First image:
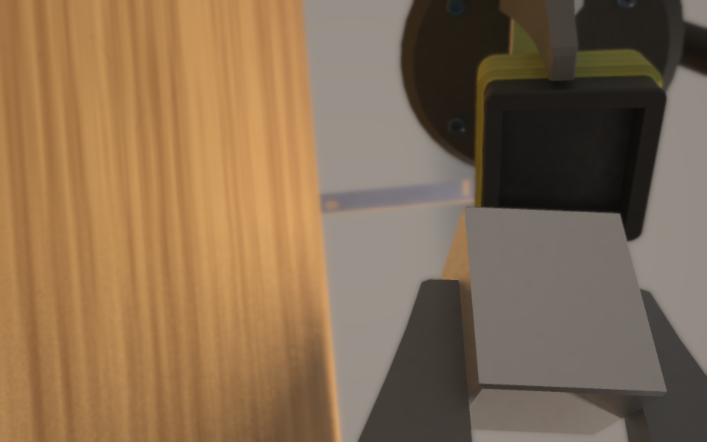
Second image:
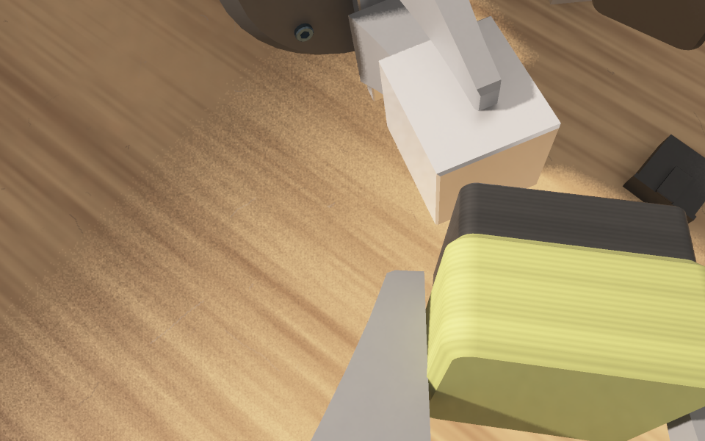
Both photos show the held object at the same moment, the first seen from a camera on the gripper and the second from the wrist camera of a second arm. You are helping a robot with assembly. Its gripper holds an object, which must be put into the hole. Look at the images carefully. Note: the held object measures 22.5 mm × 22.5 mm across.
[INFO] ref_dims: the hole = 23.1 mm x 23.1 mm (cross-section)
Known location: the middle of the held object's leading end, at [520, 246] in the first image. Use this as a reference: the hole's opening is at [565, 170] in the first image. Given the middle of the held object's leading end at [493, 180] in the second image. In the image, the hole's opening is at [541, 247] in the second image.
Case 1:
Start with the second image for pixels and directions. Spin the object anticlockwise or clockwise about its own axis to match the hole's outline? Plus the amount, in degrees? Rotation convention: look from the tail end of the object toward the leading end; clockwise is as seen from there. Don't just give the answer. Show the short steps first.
Across its leading end, its midline runs from [439, 202] to [546, 158]
Matched to the hole, that would run from [440, 198] to [544, 163]
So it's rolled about 10° clockwise
=> anticlockwise, 10°
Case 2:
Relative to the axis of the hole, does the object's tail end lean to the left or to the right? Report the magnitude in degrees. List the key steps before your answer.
Leading end at [493, 180]
20 mm back along its center line: [447, 98]
If it were straight, that would be at [493, 101]
The difference has a component of 44.2 px to the left
At about 5.09 px/mm, that's 44.2 / 5.09 = 8.7 mm
Its tail end leans asin(8.7 / 20) = 26° that way, so its leading end points to the right
=> left, 26°
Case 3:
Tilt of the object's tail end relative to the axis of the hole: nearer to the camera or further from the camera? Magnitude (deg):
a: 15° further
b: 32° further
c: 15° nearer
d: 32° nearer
c
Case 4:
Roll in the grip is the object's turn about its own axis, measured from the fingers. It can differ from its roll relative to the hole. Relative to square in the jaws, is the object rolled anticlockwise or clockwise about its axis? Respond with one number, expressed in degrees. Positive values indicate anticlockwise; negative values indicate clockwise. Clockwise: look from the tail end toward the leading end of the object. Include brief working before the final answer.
Across its leading end, its midline runs from [439, 202] to [546, 158]
Square in the fingers, that would run from [439, 202] to [546, 158]
So it's rolled about 0°
=> 0
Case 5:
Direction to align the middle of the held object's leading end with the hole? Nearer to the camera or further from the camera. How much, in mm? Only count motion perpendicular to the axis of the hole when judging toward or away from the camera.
nearer, 6.8 mm
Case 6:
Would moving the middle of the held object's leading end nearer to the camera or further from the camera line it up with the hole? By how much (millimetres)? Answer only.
nearer, 6.8 mm
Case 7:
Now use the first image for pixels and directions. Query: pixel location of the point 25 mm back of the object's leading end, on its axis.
[542, 403]
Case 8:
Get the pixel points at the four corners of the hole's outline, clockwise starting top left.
[502, 110], [645, 107], [625, 227], [497, 224]
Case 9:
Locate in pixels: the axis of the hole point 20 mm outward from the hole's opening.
[581, 224]
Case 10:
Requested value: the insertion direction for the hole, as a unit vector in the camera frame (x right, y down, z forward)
[0.21, -0.48, 0.85]
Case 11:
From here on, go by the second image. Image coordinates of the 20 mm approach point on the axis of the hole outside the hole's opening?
[536, 147]
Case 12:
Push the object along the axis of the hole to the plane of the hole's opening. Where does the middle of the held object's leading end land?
[493, 268]
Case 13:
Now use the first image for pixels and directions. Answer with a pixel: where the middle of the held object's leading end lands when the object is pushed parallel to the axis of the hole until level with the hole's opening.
[515, 196]
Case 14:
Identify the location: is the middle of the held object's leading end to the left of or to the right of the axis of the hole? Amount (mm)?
left, 9.5 mm
